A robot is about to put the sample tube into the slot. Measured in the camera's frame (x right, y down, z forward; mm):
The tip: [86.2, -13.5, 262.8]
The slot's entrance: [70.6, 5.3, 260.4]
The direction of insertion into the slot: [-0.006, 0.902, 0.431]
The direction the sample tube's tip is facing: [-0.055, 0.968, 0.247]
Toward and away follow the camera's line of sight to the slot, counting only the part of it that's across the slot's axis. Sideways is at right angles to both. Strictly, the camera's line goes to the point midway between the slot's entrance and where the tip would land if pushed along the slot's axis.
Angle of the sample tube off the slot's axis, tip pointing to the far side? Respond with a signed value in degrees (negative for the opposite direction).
-12
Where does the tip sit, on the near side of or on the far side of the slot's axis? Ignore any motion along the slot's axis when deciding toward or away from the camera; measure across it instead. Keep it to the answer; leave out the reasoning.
far side
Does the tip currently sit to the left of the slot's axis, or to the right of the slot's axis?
right
